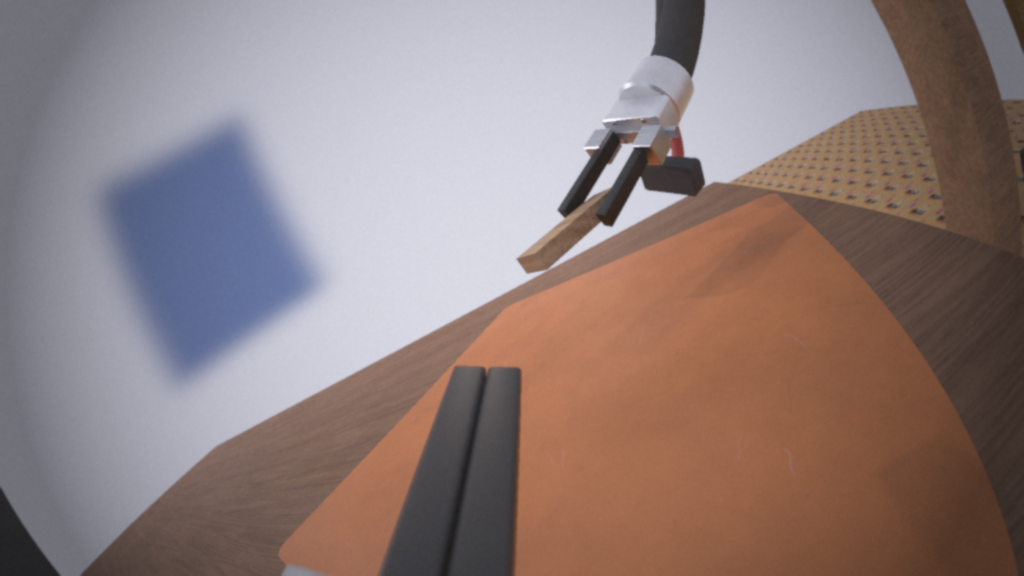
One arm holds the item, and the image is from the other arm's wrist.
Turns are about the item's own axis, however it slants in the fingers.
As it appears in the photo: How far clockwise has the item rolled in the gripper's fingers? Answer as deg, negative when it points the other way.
-20.5
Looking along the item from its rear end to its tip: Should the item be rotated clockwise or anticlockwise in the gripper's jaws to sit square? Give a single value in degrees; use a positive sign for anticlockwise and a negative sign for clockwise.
+20.5
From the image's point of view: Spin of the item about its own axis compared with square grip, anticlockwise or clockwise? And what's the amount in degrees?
anticlockwise, 20.5°
